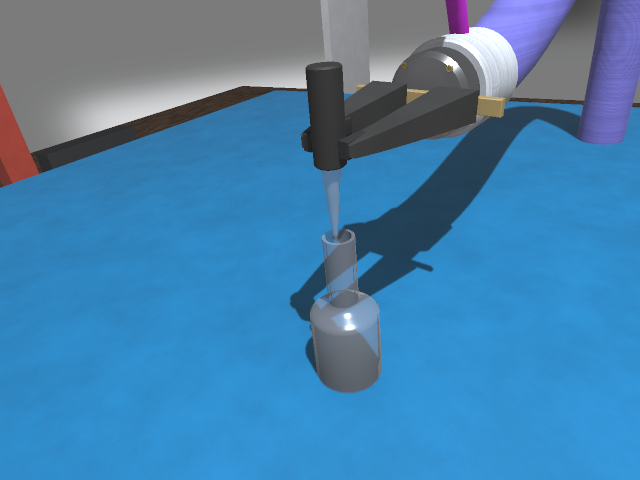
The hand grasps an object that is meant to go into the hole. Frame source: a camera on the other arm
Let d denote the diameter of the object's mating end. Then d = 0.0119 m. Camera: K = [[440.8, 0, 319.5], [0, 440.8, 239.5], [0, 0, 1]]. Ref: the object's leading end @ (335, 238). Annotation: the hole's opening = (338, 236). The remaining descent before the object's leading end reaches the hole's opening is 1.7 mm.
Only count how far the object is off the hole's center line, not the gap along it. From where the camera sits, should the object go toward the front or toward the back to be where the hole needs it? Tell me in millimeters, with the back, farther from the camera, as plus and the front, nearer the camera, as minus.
+6 mm

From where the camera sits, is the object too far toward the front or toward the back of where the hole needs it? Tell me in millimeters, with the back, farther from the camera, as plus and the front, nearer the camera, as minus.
-6 mm

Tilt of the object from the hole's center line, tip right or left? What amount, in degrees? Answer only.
left, 1 deg

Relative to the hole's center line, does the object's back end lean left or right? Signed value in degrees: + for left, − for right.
-1

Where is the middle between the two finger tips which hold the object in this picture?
(324, 146)

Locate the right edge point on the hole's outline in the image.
(351, 235)

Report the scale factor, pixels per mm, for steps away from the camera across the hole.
0.8

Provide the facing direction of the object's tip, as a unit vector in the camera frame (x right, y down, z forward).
[0.08, 0.86, 0.51]

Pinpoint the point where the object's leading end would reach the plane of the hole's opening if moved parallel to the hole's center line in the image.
(335, 241)

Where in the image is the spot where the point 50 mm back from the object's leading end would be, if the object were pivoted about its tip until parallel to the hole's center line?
(329, 162)

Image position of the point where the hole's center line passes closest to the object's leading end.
(338, 234)
